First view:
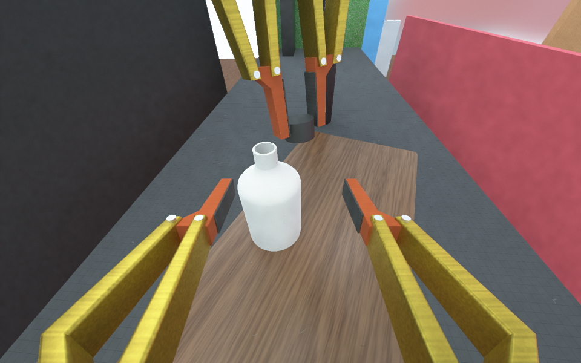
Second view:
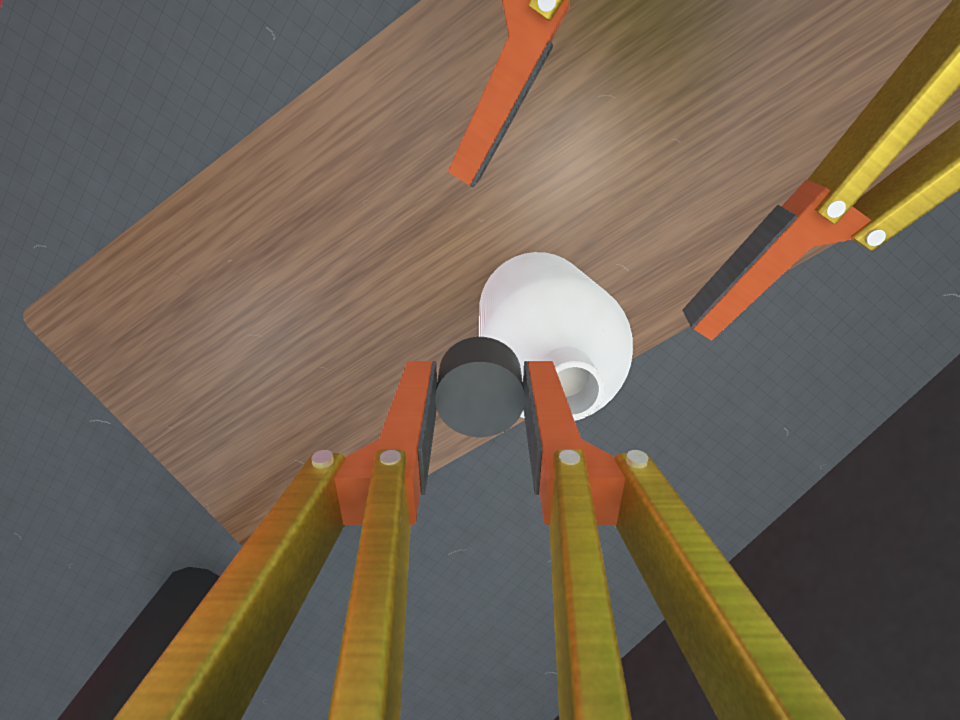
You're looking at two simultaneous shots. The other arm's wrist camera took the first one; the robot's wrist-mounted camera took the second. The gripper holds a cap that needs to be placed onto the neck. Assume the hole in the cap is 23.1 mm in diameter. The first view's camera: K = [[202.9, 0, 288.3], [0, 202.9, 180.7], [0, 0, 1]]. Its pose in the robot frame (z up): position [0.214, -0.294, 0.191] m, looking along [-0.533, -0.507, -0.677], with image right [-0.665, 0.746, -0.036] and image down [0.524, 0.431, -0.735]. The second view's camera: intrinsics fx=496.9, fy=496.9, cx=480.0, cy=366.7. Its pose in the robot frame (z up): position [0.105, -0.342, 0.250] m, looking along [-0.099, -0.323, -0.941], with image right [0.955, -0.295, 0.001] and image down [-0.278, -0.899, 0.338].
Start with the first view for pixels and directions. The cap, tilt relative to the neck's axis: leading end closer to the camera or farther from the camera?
closer
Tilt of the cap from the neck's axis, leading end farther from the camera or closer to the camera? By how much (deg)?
8.6 degrees closer
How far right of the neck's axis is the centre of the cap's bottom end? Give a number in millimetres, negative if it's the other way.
32
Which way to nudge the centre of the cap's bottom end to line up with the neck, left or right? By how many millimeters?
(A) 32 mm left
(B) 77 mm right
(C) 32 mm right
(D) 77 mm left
A
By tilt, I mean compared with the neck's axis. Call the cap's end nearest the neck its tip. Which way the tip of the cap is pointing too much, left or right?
It points too much to the right.
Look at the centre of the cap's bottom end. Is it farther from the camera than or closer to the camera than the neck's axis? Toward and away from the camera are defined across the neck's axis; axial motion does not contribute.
farther
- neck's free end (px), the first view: (264, 148)
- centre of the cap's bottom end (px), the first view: (299, 137)
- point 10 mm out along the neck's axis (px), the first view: (263, 138)
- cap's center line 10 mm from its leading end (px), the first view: (298, 126)
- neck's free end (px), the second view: (573, 391)
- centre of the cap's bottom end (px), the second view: (480, 373)
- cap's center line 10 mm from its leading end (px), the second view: (480, 389)
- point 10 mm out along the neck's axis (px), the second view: (578, 402)
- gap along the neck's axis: 4 mm
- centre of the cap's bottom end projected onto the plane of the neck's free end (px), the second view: (480, 368)
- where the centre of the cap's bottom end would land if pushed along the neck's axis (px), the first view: (299, 141)
